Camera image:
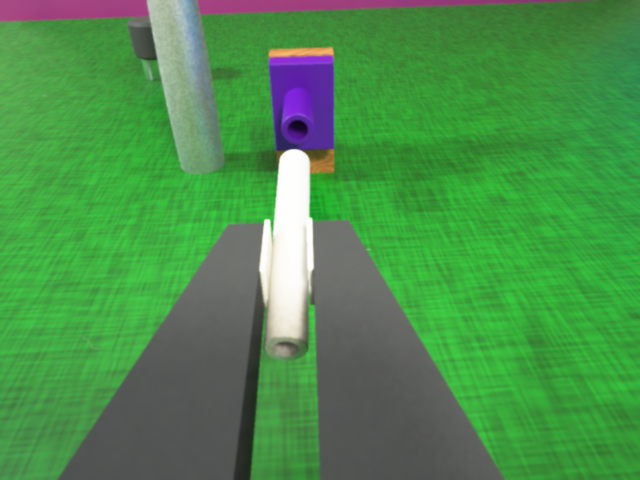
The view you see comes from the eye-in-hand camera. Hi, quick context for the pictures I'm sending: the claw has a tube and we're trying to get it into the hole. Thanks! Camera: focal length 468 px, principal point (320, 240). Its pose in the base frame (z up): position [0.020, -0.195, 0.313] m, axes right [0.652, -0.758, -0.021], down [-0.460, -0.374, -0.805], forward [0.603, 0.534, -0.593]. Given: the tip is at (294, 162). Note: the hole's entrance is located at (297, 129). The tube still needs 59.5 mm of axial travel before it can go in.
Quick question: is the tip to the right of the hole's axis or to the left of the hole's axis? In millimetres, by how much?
left, 0.8 mm
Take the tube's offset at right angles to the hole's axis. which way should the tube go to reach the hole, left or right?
right
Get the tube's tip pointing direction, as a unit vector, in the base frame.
[0.75, 0.66, 0.12]
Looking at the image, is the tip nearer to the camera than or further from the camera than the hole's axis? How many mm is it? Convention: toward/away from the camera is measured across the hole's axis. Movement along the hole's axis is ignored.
nearer, 16.2 mm
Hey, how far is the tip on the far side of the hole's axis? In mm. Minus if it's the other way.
-16.2
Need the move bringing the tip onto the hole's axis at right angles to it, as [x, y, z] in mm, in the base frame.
[-0.2, 0.2, -16.2]
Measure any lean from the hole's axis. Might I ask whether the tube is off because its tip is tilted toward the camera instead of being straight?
Yes
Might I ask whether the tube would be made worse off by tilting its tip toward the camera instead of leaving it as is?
Yes
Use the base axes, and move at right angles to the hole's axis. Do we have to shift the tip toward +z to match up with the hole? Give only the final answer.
no
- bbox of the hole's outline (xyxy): [287, 119, 308, 139]
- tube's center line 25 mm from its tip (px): (291, 225)
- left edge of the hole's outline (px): (287, 129)
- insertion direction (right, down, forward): [-0.03, -0.59, 0.81]
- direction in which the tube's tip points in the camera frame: [-0.01, -0.68, 0.73]
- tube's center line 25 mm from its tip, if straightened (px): (293, 215)
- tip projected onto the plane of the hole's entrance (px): (296, 87)
